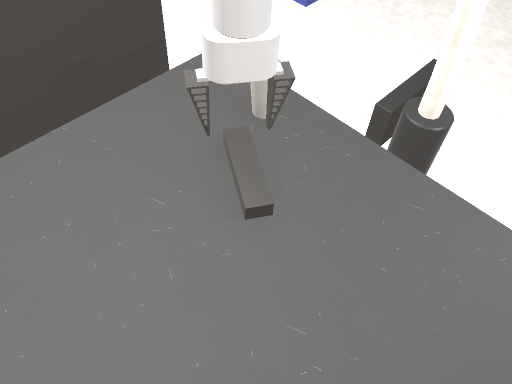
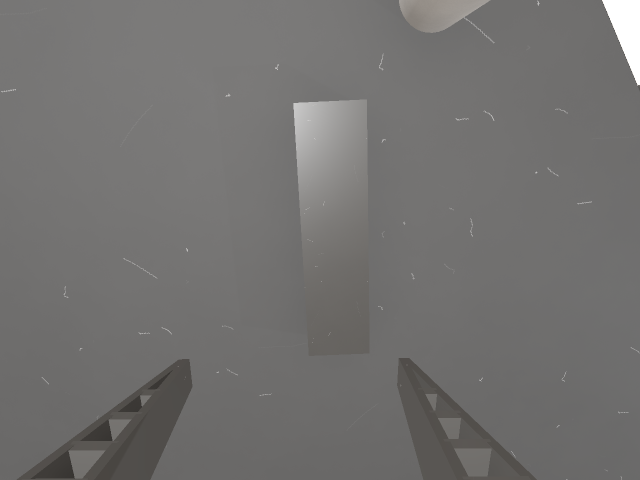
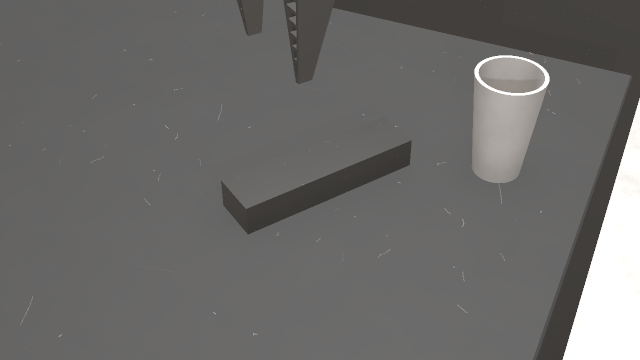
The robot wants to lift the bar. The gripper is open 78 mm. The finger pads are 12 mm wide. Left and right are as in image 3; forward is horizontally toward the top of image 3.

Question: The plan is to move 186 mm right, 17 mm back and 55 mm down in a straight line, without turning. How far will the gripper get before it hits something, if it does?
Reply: About 183 mm
